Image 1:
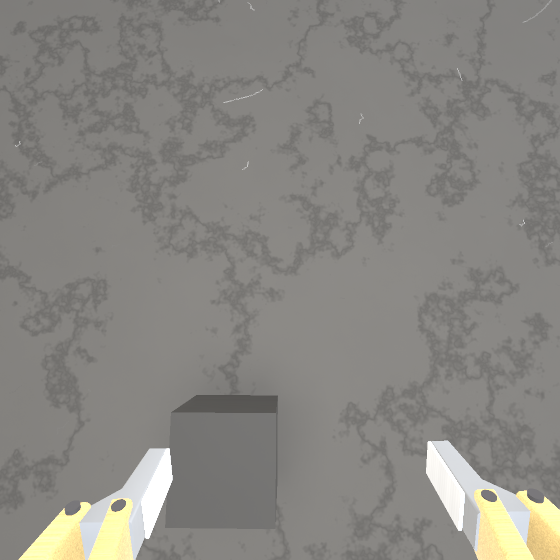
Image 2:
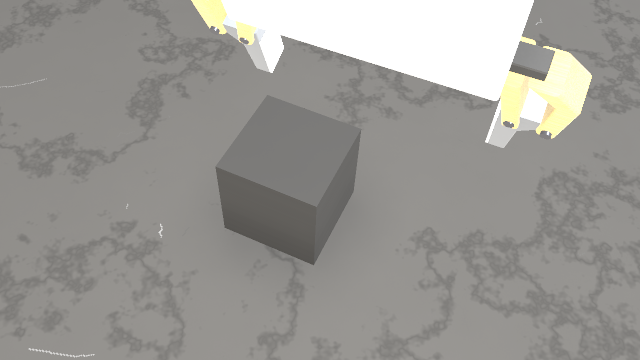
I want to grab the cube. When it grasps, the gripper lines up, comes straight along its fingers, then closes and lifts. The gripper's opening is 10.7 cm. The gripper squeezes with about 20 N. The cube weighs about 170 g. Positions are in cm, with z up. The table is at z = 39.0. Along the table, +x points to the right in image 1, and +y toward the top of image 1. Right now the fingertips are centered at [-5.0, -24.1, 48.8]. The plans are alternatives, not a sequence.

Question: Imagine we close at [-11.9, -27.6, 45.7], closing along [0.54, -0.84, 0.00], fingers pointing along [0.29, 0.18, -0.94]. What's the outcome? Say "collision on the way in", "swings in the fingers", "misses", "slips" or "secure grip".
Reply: misses

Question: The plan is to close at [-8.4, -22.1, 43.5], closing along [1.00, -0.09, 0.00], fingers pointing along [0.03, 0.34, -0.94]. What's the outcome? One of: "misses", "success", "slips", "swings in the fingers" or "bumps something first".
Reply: slips

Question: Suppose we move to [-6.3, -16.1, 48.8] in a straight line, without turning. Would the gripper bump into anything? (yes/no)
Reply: no

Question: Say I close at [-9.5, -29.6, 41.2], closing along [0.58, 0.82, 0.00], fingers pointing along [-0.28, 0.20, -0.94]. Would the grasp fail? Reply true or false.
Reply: true

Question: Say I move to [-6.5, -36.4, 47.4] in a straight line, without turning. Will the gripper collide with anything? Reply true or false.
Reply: false

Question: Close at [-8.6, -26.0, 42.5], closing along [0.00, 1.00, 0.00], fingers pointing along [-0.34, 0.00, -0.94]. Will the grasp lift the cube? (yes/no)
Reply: yes

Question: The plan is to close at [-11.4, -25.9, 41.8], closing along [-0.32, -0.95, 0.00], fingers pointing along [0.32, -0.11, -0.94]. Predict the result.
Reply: It slips out as the fingers close.
